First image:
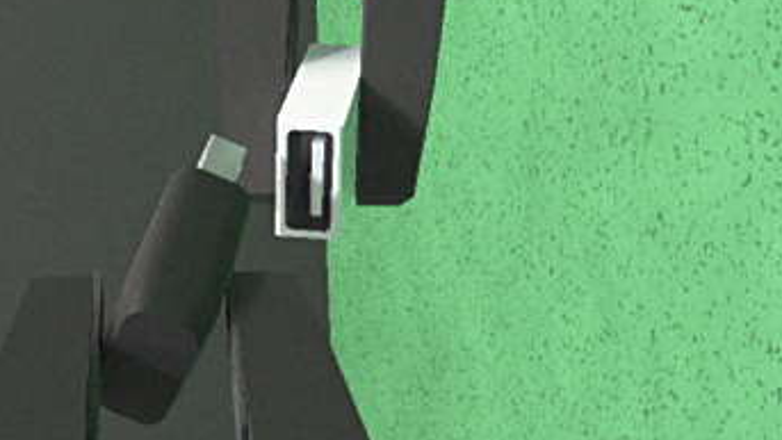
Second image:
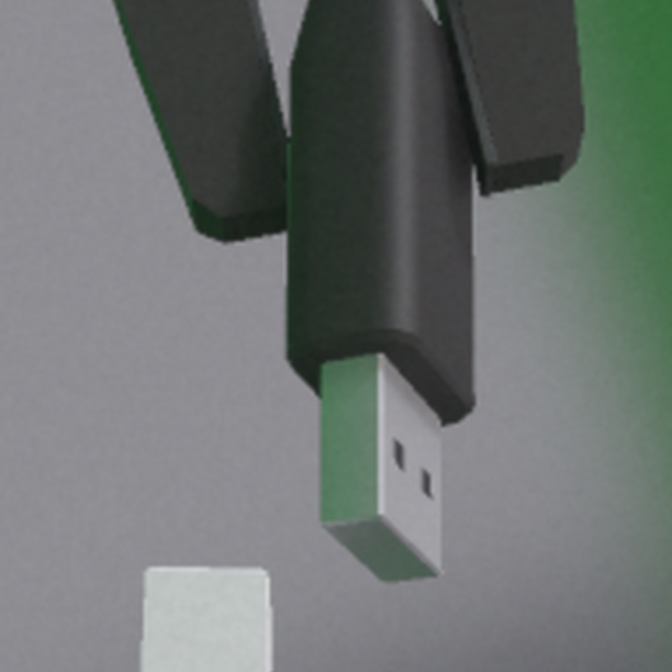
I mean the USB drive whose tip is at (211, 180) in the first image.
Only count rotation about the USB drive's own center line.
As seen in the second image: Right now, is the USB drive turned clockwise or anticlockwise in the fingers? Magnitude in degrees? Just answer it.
Anticlockwise, 21.9 degrees
